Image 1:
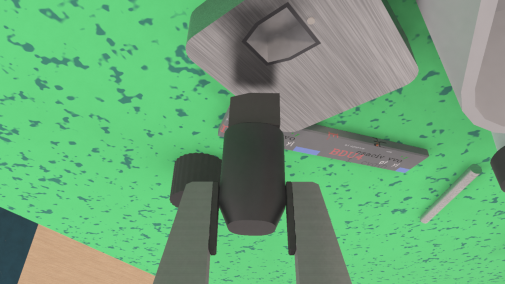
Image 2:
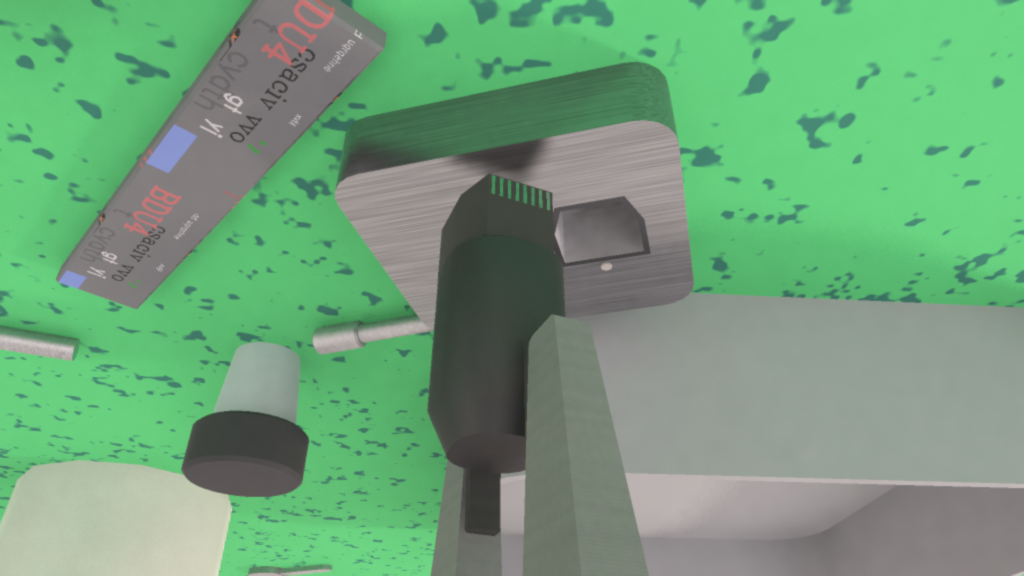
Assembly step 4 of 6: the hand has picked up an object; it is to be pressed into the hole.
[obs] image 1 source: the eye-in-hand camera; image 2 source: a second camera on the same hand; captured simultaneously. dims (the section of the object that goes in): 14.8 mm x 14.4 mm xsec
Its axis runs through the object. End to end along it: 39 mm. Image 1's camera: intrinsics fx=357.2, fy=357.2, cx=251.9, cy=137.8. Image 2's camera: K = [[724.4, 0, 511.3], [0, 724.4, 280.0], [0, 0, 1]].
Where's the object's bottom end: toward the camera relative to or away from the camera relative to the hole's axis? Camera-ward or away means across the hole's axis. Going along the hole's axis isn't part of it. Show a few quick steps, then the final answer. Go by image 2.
Image 2: tip at (501, 212), hole at (597, 232)
Image 1: tip at (254, 107), hole at (278, 39)
Let g be the gap along the axis, d the offset away from image 2's camera, and s the offset to the right in image 2
s ≈ -15.5 mm
In image 2 it looks -4.5 mm out along the axis: 0.79 g + 0.61 d + 0.05 s = -4.5
In image 1 it looks -8.9 mm across the axis (right is positive): 0.93 d - 0.36 s = -8.9
Solving: g = 7.3 mm, d = -15.6 mm
=> Toward

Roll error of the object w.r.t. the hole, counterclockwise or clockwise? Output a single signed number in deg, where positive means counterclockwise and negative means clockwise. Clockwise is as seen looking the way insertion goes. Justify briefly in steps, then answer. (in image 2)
Across its tip, its midline runs from (457, 199) to (544, 224)
Matched to the hole, that would run from (457, 220) to (547, 204)
So it's rolled about 38° clockwise
=> -38

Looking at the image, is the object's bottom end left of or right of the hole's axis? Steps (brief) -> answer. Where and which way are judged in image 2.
Tip at (501, 212), hole at (597, 232)
Gap along the axis ≈ 7.2 mm
Pushed straight in, it lands at (502, 177)
Its miss has a component of 92.7 px left
Scale that way ≈ 5.97 px/mm
Offset = 92.7 / 5.97 = 15.5 mm
=> Left

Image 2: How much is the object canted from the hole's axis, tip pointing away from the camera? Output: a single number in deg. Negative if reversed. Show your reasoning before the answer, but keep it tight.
If it were straight, the object would be seen about 50° from end-on
It's seen about 49° from end-on
Its tail end leans 50 - 49 = 1° toward the camera, so its tip points away from the camera
=> 1
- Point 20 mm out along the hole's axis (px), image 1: (282, 93)
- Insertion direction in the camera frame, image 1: [0.00, -0.83, 0.56]
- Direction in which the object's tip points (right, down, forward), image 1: [0.02, -0.84, 0.55]
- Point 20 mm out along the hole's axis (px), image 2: (605, 331)
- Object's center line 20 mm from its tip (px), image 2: (499, 321)
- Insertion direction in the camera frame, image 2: [0.00, -0.83, 0.56]
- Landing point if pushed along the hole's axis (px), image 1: (254, 90)

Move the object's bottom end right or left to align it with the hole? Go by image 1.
Right

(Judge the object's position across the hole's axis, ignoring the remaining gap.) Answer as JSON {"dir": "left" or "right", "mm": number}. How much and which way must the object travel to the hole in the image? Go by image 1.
{"dir": "right", "mm": 7.7}
